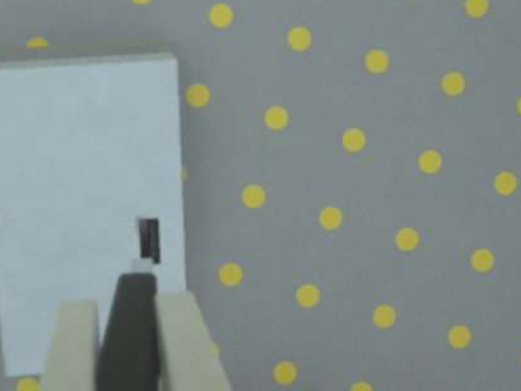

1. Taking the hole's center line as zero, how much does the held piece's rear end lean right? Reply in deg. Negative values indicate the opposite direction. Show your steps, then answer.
Leading end at (143, 284)
30 mm back along its center line: (132, 367)
If it were straight, that would be at (157, 380)
The difference has a component of 22.7 px left
At about 6.08 px/mm, that's 22.7 / 6.08 = 3.7 mm
Its rear end leans asin(3.7 / 30) = 7° that way, so its leading end points right
Answer: -7
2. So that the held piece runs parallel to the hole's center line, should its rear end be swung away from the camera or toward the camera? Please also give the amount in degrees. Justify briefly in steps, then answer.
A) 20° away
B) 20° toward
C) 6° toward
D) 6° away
Leading end at (143, 284)
30 mm back along its center line: (132, 367)
If it were straight, that would be at (157, 380)
The difference has a component of 15.8 px toward the camera
At about 5.42 px/mm, that's 15.8 / 5.42 = 2.9 mm
Its rear end leans asin(2.9 / 30) = 6° that way, so its leading end points away from the camera
Answer: D
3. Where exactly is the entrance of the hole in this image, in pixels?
(149, 241)
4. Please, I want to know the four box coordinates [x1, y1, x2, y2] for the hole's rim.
[138, 217, 160, 265]
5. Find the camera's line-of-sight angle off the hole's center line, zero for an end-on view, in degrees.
26
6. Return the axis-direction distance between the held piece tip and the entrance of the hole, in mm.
20.1
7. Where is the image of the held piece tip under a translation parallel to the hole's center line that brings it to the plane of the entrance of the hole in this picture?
(138, 242)
